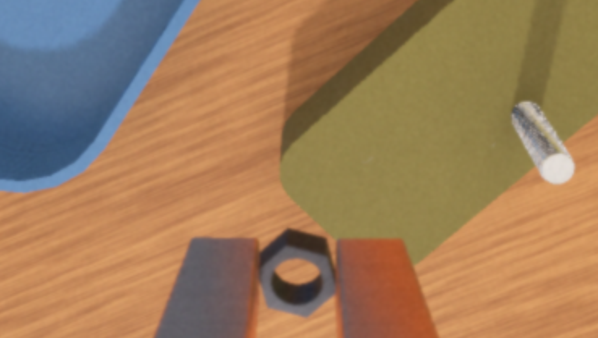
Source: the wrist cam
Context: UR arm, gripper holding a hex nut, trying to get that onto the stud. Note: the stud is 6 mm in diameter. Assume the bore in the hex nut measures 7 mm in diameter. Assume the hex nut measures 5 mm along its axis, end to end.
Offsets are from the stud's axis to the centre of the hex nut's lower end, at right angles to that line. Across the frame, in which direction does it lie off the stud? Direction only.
left
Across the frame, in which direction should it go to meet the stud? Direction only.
right
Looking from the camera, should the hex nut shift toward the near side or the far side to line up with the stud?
Far side
